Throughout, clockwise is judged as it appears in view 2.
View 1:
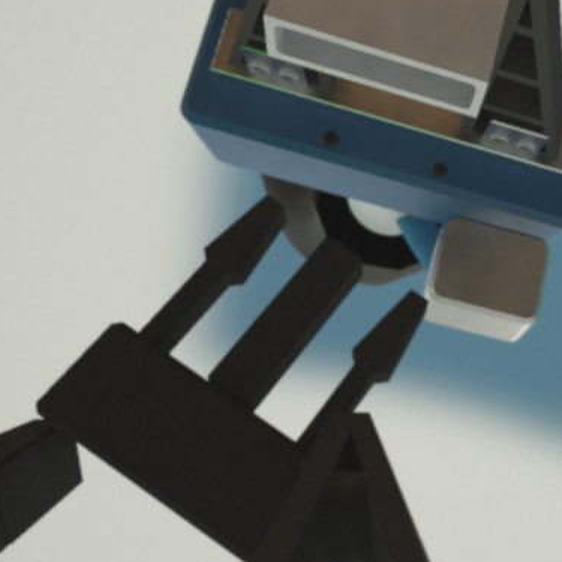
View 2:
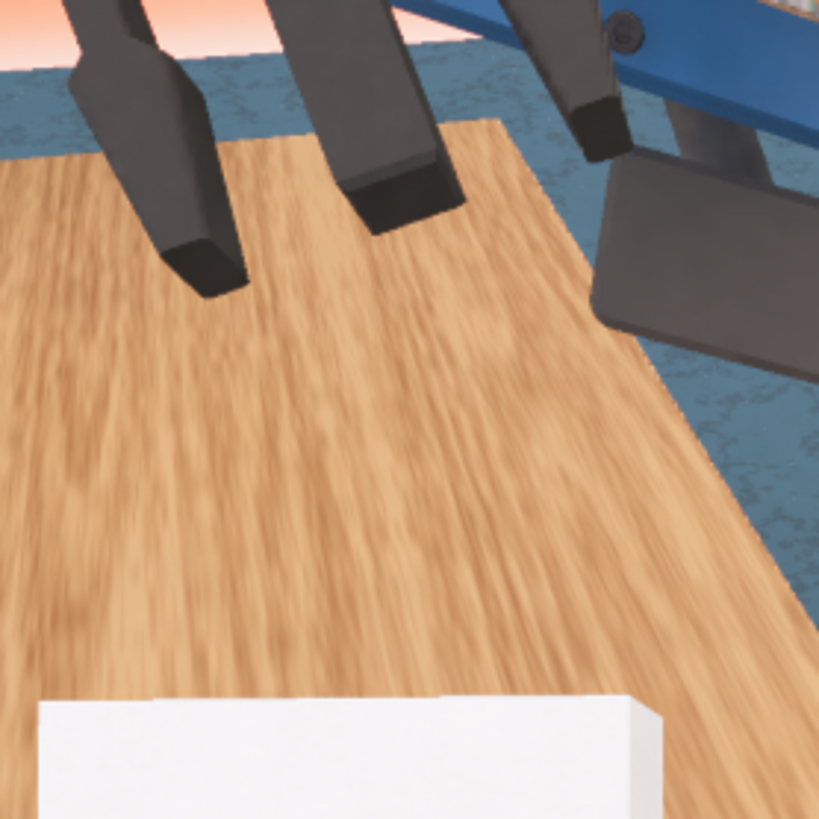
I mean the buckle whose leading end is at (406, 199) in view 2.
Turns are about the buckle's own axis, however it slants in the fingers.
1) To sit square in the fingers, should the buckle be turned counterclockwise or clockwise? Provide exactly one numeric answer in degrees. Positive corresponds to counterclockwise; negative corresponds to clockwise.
-12

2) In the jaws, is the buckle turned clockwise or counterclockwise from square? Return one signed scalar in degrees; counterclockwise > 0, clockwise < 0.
+12
